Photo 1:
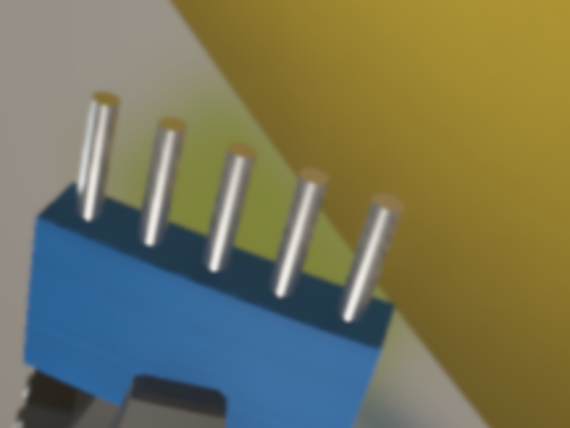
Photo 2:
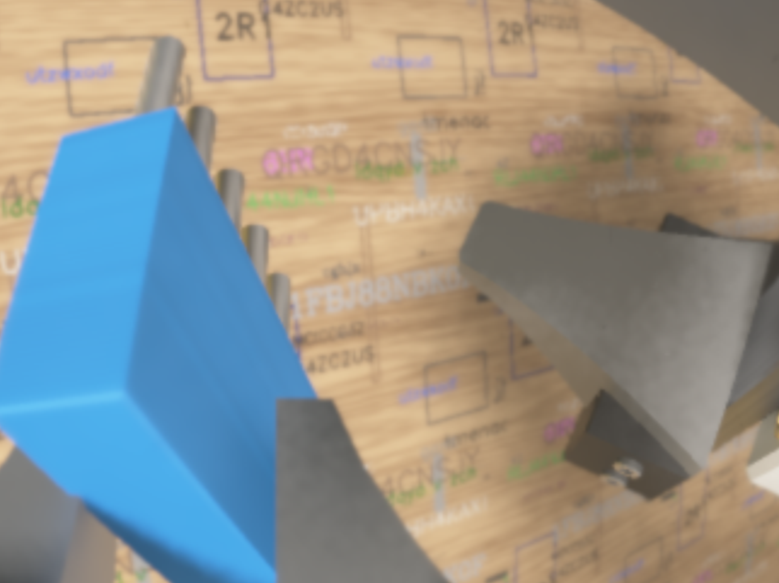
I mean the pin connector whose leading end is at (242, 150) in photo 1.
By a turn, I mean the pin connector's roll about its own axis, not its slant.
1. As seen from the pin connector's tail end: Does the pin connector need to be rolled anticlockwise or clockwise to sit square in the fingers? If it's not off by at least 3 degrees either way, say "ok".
clockwise
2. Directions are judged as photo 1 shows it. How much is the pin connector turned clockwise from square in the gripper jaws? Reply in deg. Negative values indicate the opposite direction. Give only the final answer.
+17
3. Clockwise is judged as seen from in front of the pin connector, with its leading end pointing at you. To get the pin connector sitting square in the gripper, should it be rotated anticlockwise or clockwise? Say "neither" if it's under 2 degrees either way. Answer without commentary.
anticlockwise
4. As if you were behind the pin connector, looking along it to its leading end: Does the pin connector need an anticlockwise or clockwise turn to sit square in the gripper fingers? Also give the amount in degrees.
17 degrees clockwise
